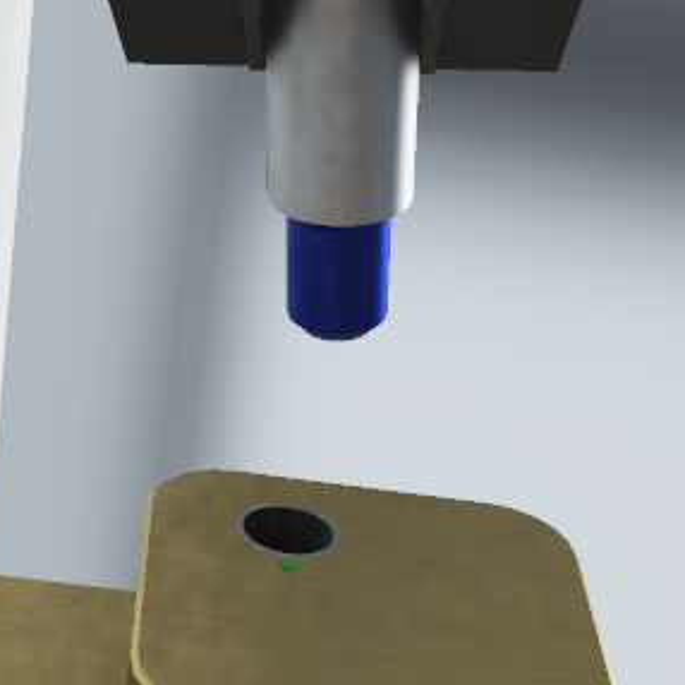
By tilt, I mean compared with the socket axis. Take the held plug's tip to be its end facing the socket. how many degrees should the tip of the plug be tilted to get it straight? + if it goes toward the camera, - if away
+5.5°
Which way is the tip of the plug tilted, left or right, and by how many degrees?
Right, 7.9 degrees
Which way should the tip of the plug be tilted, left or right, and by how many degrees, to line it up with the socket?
Left, 7.9 degrees
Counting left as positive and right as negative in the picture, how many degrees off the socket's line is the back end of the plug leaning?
7.9°
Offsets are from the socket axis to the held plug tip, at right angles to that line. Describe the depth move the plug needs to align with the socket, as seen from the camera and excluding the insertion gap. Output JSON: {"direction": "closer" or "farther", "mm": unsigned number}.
{"direction": "farther", "mm": 9}
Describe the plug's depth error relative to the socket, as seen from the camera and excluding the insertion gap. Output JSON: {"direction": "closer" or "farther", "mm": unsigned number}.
{"direction": "closer", "mm": 9}
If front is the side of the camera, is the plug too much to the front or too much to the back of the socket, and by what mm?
Too much to the front, 9 mm.
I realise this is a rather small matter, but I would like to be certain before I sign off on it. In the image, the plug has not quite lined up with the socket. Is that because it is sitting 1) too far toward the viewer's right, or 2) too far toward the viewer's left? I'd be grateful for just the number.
1
